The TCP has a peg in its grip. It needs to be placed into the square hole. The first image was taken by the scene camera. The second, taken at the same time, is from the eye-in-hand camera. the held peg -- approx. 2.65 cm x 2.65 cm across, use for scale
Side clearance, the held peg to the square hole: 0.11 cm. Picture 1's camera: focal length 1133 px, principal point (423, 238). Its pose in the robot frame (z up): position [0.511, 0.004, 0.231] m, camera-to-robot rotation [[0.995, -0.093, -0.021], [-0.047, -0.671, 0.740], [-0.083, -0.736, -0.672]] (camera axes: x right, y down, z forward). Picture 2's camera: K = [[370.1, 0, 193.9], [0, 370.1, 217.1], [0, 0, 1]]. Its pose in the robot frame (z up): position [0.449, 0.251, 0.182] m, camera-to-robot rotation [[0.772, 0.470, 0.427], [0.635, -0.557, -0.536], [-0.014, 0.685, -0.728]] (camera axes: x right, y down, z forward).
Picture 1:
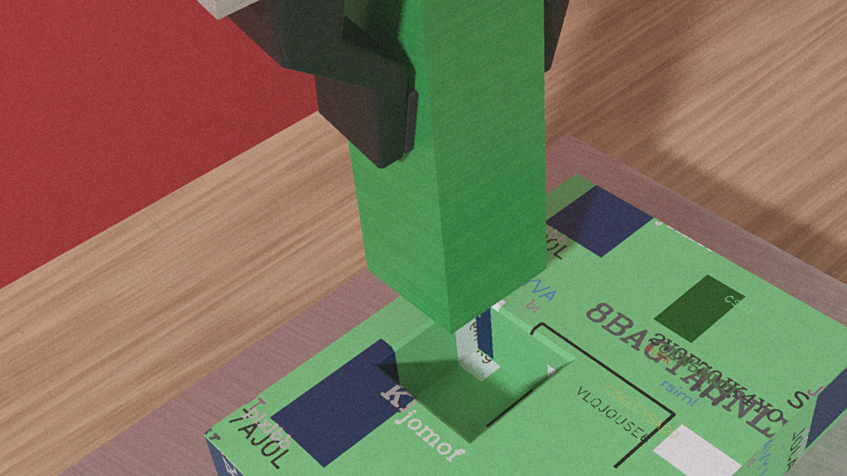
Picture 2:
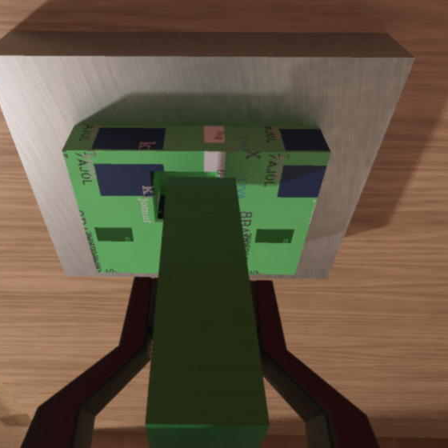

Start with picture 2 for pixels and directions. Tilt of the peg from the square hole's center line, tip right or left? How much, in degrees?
1° left
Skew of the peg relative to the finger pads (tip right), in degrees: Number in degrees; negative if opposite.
-1
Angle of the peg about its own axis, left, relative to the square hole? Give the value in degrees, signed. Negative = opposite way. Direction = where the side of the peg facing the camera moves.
-1
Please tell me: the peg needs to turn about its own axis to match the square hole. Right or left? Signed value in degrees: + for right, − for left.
-1
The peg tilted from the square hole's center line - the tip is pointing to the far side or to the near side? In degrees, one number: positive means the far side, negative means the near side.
+1
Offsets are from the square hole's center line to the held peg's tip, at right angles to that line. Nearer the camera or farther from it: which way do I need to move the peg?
Farther from it.
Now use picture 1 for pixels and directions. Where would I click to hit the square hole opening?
(472, 360)
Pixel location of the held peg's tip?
(456, 269)
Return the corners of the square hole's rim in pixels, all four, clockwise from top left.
(376, 362), (473, 291), (569, 358), (470, 438)
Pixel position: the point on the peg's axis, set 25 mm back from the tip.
(448, 175)
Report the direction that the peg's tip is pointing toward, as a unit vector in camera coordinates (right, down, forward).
[0.08, 0.75, 0.66]
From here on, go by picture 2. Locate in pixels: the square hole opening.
(185, 198)
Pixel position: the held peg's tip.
(200, 203)
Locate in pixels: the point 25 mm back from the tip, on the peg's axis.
(201, 247)
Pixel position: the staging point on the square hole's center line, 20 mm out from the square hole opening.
(184, 228)
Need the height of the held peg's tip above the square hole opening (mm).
15.2
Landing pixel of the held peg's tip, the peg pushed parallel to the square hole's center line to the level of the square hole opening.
(200, 180)
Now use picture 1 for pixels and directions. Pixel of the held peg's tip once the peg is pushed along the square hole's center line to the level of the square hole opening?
(460, 319)
